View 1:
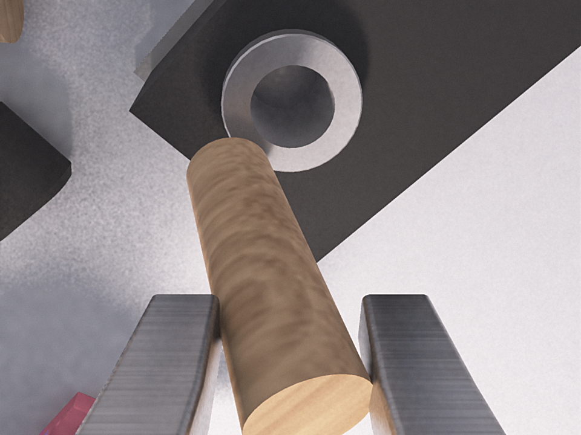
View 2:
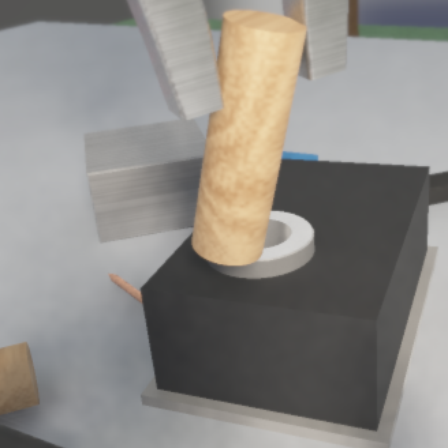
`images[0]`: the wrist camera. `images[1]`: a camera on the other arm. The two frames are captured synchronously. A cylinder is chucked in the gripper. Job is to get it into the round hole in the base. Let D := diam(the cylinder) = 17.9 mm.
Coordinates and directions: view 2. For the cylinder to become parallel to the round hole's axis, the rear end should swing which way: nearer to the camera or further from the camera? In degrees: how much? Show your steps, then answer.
If it were straight, the cylinder would be seen about 62° from end-on
It's seen about 59° from end-on
Its rear end leans 62 - 59 = 3° nearer to the camera, so its tip points further from the camera
Final answer: 3° further
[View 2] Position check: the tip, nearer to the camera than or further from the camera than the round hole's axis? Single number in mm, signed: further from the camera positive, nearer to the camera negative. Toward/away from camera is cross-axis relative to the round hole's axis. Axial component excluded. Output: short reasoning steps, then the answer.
View 2: tip at [227, 245], round hole at [258, 233]
View 1: tip at [228, 174], round hole at [292, 108]
Let g be the gap along the axis, d the offset away from view 2's camera, and s the offset to the right in view 2
s ≈ -8.4 mm
In view 2 it looks -2.4 mm out along the axis: 0.89 g + 0.45 d + 0.01 s = -2.4
In view 1 it looks 9.0 mm out along the axis: 0.33 g - 0.73 d + 0.6 s = 9.0
Solving: g = 5.8 mm, d = -16.6 mm
Final answer: -16.6
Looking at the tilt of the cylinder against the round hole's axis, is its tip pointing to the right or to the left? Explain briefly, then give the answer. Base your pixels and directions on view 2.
Tip at [227, 245]
50 mm back along its center line: [260, 49]
If it were straight, that would be at [206, 44]
The difference has a component of 53.4 px to the right
At about 4.61 px/mm, that's 53.4 / 4.61 = 11.6 mm
Its rear end leans asin(11.6 / 50) = 13° that way, so its tip points to the left
Final answer: Left
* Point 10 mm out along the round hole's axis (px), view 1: [297, 125]
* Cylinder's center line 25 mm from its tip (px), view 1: [255, 253]
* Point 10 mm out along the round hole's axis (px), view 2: [255, 200]
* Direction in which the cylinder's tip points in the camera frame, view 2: [-0.15, 0.87, 0.46]
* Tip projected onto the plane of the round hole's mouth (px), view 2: [229, 265]
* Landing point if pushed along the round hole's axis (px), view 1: [229, 163]
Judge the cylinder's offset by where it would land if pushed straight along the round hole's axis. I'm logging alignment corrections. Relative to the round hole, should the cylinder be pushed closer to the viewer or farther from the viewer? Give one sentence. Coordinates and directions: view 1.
It should be pushed closer to the viewer.
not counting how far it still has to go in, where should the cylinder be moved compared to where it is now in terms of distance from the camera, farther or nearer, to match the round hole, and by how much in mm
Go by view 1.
nearer, 11.0 mm
